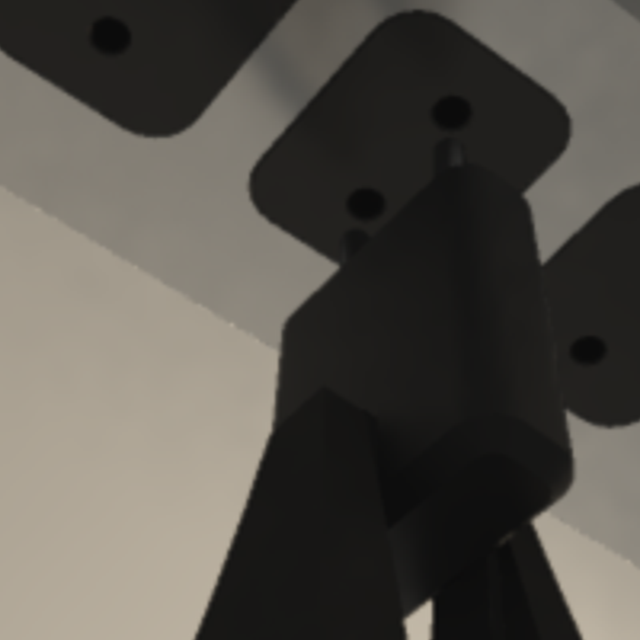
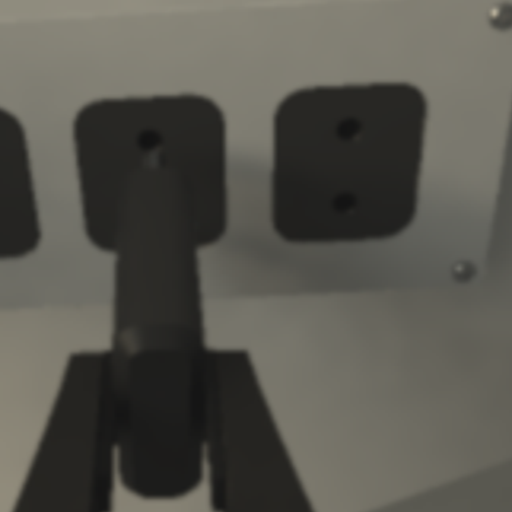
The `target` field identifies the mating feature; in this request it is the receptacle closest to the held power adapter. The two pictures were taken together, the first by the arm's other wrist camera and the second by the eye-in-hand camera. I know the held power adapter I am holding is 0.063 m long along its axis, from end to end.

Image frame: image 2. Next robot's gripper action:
Twist the held power adapter 2° counterclockwise, as seen from its rear end. Shift the held power adapter 0.9 mm away from the camera. Then slide it straight in.
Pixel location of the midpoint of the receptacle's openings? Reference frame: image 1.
[407, 160]
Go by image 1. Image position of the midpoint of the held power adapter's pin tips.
[401, 195]
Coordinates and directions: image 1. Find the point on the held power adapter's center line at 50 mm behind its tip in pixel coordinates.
[407, 464]
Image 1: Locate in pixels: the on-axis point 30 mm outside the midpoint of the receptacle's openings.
[412, 292]
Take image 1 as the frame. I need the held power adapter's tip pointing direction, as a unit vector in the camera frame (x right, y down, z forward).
[0.00, -0.51, 0.86]
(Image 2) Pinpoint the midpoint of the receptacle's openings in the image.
[152, 178]
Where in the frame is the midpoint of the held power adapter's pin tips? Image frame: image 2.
[155, 196]
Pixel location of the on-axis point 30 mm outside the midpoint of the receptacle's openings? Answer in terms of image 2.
[153, 262]
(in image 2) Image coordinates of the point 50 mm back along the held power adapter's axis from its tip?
[158, 366]
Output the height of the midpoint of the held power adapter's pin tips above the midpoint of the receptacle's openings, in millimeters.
8.4 mm
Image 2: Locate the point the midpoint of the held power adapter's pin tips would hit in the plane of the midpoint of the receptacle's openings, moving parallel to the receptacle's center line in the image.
[154, 174]
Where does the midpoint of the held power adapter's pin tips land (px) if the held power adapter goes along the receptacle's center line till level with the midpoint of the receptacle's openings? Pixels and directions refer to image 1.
[400, 162]
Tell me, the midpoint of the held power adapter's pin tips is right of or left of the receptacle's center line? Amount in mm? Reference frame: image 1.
Left, 1.0 mm
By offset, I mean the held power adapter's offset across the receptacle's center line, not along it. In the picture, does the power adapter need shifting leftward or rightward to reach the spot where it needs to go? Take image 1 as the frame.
It needs shifting rightward.
